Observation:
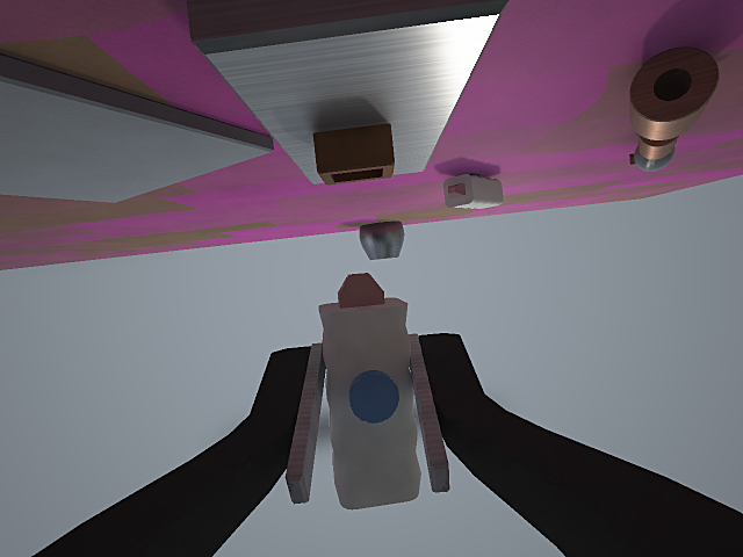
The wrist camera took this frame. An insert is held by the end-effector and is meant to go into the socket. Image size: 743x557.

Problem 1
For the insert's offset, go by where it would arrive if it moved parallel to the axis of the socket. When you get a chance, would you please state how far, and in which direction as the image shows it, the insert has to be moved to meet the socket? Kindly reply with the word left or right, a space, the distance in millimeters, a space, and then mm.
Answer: right 1.7 mm
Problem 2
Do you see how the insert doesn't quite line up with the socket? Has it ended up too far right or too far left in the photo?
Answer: It's ended up too far left.
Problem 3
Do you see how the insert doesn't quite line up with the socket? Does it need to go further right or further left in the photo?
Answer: It needs to go further right.
